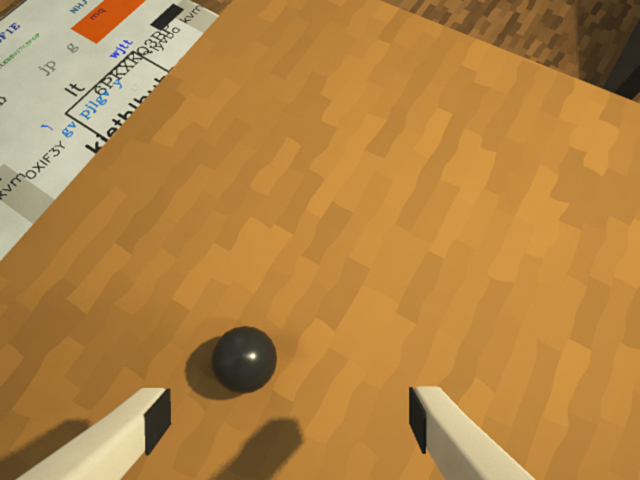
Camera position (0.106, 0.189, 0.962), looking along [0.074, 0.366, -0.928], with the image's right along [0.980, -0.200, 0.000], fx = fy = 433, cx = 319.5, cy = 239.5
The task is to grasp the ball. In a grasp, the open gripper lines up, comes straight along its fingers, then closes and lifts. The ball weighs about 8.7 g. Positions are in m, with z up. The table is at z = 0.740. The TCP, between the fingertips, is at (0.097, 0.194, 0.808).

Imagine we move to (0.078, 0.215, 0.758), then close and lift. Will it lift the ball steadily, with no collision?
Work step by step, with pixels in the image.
Open fingertips: (160, 367) and (334, 366)
Their height above the table: 0.018 m
Way in: clear.
The fingers overlap it by 0.011 m from their tips.
Width at the pads: 0.028 m
Once gripped, the pads press on it about 10° from head-on.
Weight: about 8.7 g
Center of mass: (244, 359)
The pads can hold that.
Answer: Yes.

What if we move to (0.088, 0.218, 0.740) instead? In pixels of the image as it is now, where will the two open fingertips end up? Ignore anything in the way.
(192, 361) and (351, 360)

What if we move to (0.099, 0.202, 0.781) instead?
(196, 384) and (394, 383)

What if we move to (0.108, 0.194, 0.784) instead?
(218, 401) and (423, 400)

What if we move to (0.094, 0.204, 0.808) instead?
(159, 378) and (391, 376)

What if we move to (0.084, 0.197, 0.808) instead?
(130, 403) and (367, 402)

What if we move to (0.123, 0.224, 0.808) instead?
(236, 304) and (454, 303)

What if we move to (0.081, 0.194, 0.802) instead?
(130, 416) and (360, 415)
